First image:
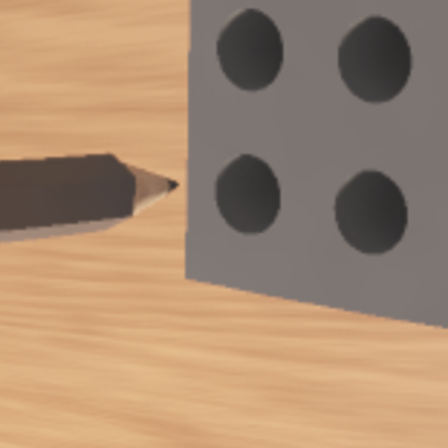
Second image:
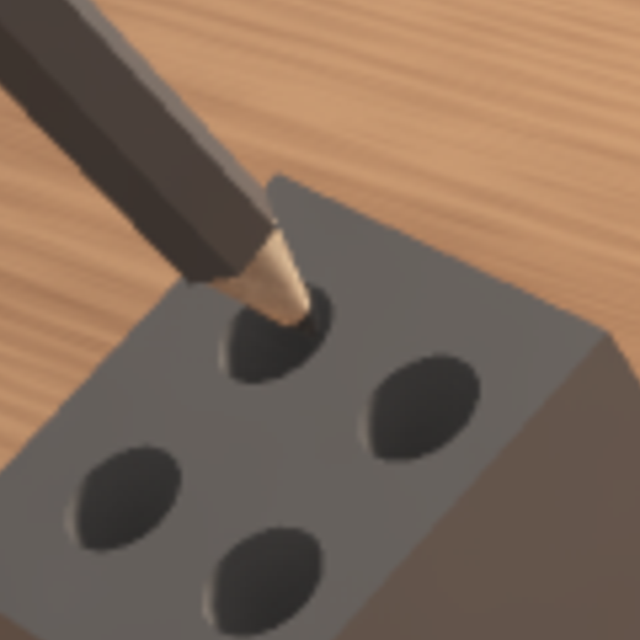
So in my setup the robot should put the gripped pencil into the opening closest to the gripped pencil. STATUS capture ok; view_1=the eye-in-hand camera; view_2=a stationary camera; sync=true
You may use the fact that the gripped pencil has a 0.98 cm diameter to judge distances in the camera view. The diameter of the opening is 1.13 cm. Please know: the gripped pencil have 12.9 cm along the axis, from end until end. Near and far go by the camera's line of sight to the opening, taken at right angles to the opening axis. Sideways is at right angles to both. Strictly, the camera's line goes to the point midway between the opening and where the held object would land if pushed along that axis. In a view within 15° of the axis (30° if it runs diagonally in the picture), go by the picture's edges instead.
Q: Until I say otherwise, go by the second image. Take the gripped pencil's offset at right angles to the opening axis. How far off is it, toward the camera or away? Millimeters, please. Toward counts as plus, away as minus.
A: +1.7 mm

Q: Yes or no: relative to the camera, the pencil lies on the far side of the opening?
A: No

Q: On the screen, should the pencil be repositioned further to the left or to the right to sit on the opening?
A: It should be repositioned further to the right.

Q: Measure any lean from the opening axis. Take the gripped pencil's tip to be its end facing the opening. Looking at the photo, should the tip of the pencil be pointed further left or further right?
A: It should be pointed further left.

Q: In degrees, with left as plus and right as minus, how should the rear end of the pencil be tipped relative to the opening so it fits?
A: -6°

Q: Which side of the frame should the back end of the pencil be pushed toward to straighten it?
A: Right
